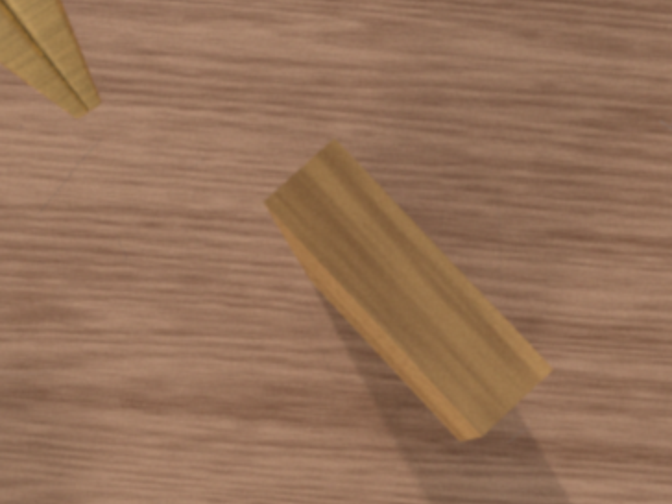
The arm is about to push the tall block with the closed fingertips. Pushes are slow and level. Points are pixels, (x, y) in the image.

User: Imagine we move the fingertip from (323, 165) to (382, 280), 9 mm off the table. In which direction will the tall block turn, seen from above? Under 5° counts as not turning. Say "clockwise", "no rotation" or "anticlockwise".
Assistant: no rotation
